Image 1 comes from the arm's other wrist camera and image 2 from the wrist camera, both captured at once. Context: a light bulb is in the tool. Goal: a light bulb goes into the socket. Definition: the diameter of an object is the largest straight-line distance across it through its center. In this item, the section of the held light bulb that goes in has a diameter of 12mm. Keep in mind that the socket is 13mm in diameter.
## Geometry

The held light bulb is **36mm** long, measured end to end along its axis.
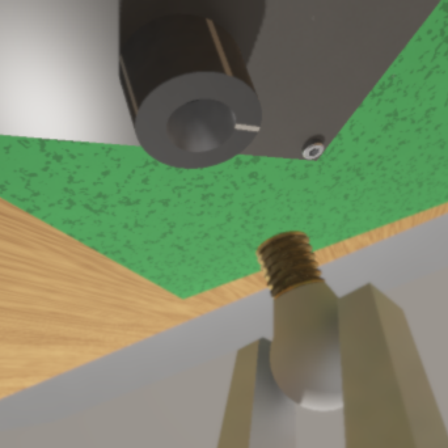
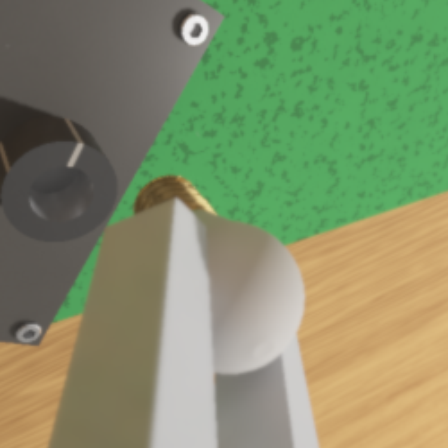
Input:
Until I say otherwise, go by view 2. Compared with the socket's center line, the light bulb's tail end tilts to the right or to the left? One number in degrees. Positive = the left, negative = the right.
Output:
+1.0
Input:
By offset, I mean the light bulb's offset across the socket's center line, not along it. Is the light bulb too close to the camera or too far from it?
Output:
Too close
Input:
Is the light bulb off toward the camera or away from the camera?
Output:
toward the camera
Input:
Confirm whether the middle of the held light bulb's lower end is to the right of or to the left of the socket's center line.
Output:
Right
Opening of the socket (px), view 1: (202, 127)
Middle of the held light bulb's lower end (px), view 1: (281, 244)
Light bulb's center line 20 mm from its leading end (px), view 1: (313, 331)
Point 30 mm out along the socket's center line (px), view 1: (251, 272)
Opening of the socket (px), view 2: (62, 194)
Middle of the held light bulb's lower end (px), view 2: (164, 203)
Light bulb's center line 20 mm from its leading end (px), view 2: (211, 273)
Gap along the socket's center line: 21 mm
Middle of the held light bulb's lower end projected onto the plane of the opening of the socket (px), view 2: (125, 150)
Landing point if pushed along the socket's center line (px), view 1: (251, 160)
